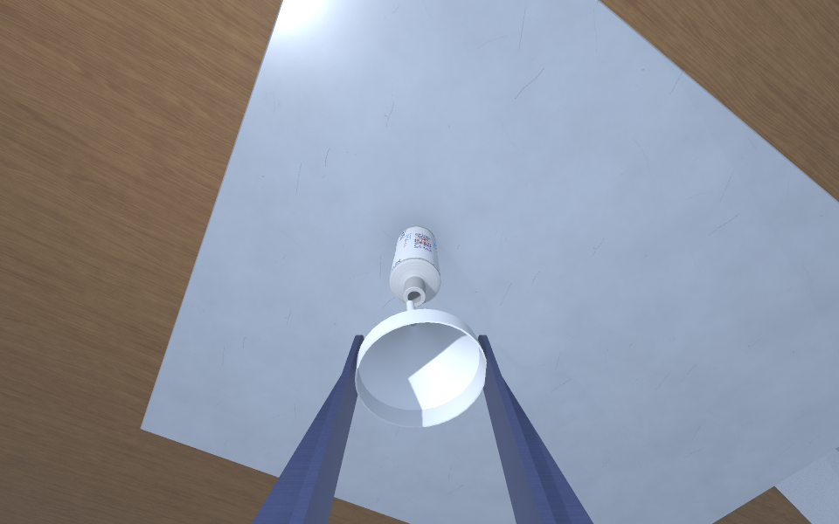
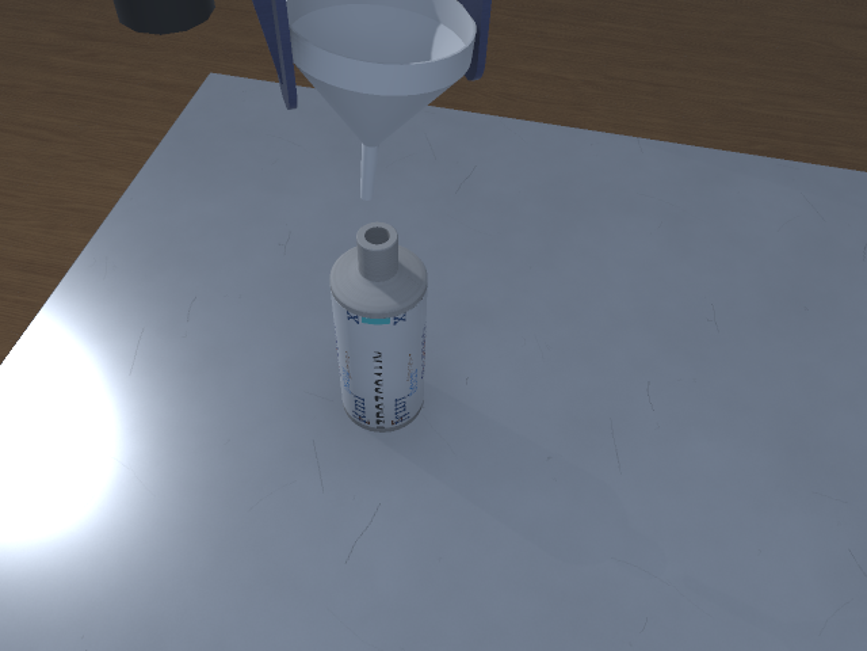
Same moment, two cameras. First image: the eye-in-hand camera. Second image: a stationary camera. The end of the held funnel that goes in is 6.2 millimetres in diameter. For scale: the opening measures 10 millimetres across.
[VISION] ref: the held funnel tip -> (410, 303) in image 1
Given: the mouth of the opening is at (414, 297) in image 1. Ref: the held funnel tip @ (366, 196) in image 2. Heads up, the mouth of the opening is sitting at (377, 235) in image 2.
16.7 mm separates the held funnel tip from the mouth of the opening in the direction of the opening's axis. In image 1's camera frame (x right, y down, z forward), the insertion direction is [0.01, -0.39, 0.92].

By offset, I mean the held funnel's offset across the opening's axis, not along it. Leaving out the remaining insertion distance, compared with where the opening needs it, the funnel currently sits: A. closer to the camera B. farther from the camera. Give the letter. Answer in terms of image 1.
A
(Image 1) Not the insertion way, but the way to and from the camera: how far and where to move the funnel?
4.6 mm farther from the camera
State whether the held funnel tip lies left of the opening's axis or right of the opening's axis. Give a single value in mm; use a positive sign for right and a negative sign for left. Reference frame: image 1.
-2.7
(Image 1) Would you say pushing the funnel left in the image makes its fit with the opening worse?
Yes
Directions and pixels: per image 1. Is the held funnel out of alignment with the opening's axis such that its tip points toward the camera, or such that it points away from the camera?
Away
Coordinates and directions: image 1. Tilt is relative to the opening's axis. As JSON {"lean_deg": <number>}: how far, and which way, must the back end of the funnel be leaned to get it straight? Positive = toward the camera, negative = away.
{"lean_deg": -2}
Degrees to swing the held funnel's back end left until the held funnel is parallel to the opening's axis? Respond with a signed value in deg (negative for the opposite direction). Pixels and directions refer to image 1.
6
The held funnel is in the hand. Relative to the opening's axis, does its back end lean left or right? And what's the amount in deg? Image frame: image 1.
Right, 6°
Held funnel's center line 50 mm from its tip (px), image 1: (417, 350)
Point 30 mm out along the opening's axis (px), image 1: (413, 320)
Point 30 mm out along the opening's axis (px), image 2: (375, 175)
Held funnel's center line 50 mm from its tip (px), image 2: (376, 75)
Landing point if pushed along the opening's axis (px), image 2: (368, 228)
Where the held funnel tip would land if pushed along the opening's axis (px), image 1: (411, 291)
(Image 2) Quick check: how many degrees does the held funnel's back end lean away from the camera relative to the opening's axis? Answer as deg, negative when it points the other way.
3
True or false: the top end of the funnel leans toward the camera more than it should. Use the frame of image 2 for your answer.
False
